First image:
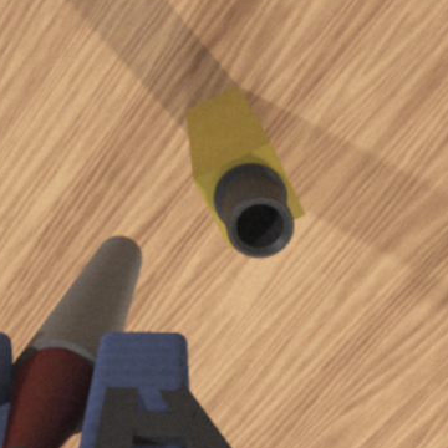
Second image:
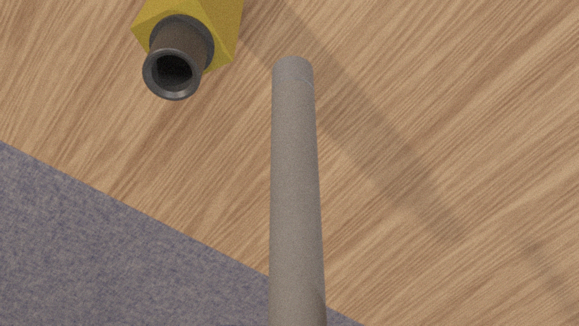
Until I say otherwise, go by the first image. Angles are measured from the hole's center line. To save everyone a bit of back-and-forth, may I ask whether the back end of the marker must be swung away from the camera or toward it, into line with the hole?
Away
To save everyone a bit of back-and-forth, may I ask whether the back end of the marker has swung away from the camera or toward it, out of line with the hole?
Toward
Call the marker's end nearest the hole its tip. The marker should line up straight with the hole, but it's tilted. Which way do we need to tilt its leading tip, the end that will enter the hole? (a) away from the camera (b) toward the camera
b
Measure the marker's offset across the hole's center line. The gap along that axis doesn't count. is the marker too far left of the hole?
yes
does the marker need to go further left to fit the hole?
no
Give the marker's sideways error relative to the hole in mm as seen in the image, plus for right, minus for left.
-37.7 mm
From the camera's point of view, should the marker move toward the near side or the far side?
Toward the near side.
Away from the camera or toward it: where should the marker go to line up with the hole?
Toward it
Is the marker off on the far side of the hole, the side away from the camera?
Yes
